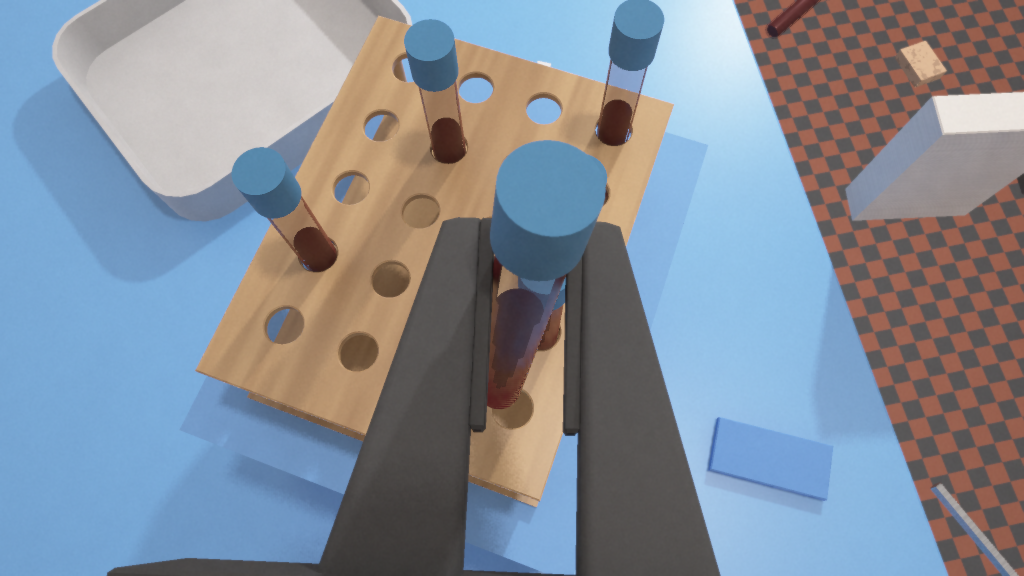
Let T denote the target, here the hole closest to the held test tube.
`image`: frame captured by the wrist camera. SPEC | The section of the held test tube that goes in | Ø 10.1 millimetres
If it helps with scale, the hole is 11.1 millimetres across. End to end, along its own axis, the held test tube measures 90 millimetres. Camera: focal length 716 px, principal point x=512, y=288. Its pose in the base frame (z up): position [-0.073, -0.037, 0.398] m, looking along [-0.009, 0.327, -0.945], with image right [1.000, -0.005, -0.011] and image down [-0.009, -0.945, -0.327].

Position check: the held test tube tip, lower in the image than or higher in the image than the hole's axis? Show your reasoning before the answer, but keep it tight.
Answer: Tip at x=498, y=388, hole at x=512, y=407
Gap along the axis ≈ 32.3 mm
Pushed straight in, it lands at x=502, y=411
Its miss has a component of 3.9 px down in the image
Scale that way ≈ 3.72 px/mm
Offset = 3.9 / 3.72 = 1.0 mm
Answer: Lower
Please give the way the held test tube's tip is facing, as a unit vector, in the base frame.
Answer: [-0.09, -0.05, -0.99]
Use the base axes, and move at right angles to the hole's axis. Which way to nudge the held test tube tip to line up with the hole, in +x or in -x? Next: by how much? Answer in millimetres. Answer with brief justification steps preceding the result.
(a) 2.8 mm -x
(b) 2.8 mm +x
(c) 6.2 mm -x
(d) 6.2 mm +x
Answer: Move right ≈ 2.8 mm, along [1.00, -0.01, 0.00]
Move down in the image ≈ -1.1 mm, along [-0.01, -1.00, 0.00]
x: 2.8 × 1.0 + -1.1 × -0.01 = 2.8 mm
Answer: b
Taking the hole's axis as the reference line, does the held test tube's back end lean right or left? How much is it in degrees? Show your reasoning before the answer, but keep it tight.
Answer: Tip at x=498, y=388
50 mm back along its center line: x=518, y=312
If it were straight, that would be at x=489, y=327
The difference has a component of 28.7 px right
At about 6.21 px/mm, that's 28.7 / 6.21 = 4.6 mm
Its back end leans asin(4.6 / 50) = 5° that way, so its tip points left
Answer: 5° right
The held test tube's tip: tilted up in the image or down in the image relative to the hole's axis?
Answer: Down
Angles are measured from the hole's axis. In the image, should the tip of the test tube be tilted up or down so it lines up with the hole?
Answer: up
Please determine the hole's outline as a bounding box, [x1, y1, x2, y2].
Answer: [491, 387, 532, 428]
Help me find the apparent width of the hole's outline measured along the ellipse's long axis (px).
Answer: 41
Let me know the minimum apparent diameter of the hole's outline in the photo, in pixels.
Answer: 41
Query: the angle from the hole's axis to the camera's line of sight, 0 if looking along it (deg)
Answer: 10
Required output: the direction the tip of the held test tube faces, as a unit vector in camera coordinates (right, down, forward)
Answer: [-0.08, 0.37, 0.92]
